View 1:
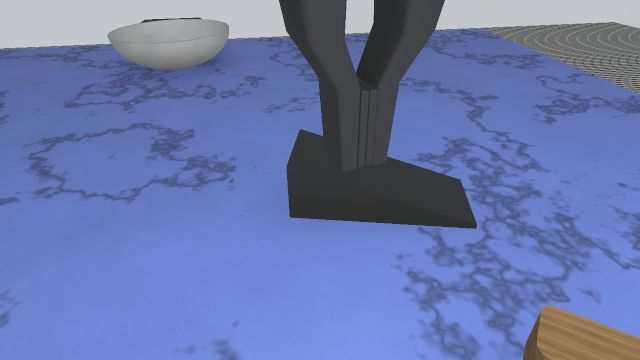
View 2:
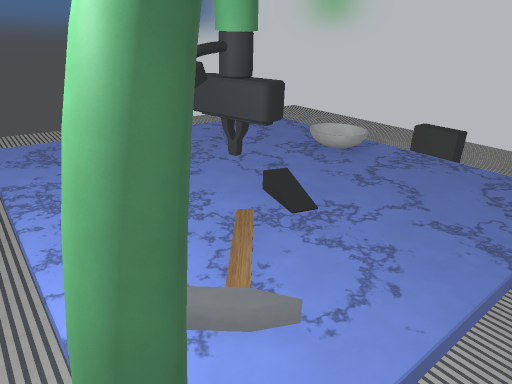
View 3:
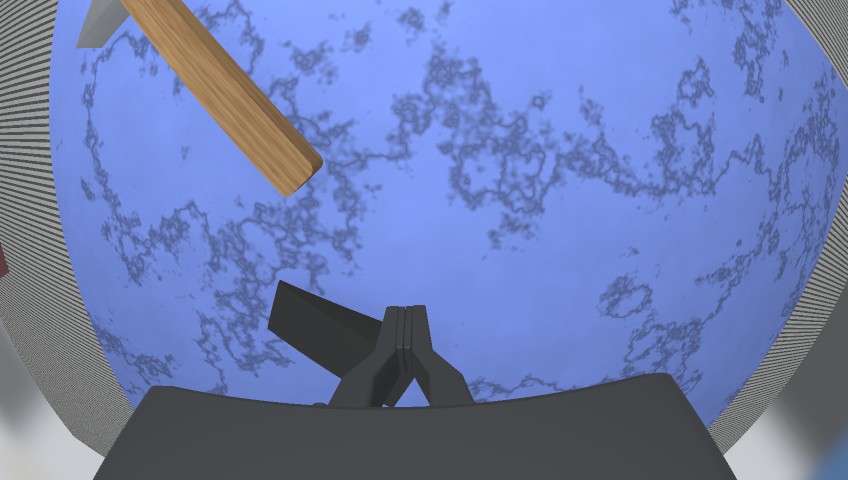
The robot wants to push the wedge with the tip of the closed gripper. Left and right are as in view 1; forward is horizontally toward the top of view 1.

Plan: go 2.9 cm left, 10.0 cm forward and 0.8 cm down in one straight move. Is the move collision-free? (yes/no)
yes
